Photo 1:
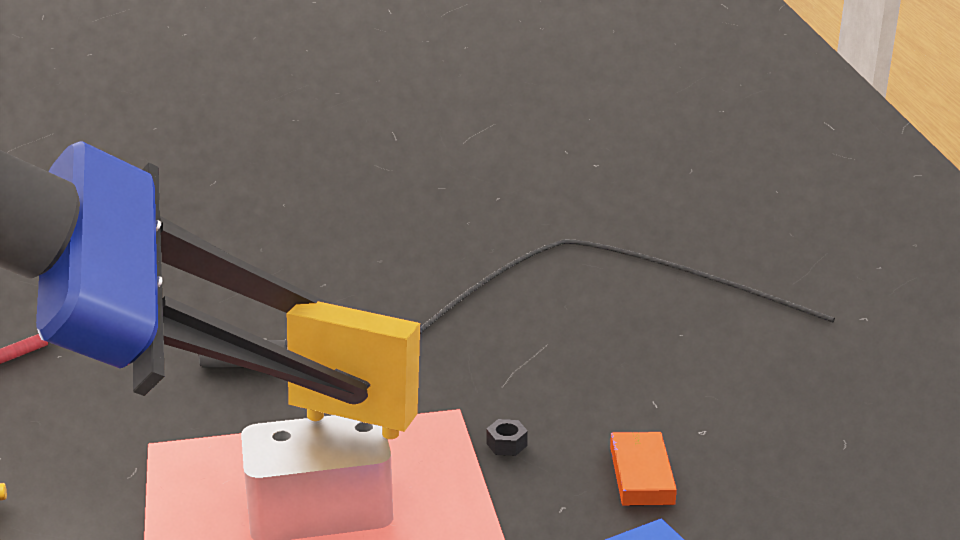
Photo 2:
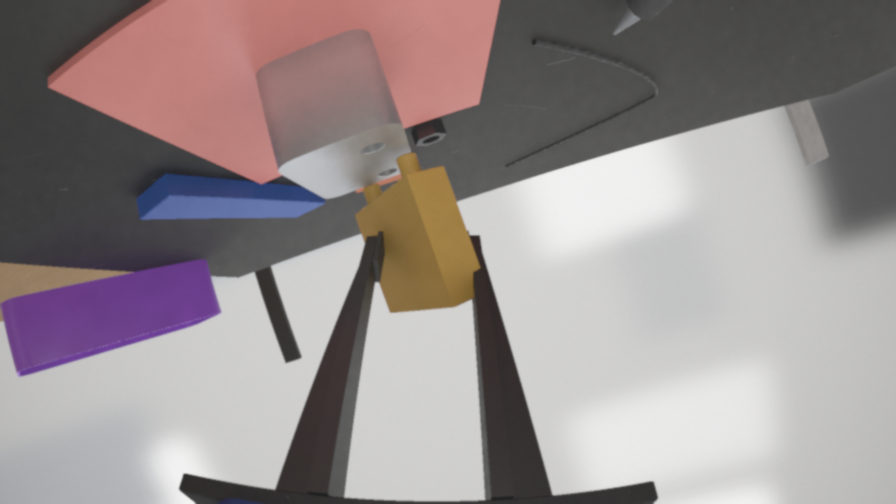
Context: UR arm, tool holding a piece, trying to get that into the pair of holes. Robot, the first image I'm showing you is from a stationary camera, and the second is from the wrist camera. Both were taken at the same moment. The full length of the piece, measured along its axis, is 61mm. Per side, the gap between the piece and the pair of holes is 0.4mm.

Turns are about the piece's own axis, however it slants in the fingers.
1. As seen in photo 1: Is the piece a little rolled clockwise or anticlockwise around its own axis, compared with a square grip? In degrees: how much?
clockwise, 32°
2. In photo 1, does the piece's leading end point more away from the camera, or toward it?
away
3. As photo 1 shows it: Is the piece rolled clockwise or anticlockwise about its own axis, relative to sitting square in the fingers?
clockwise
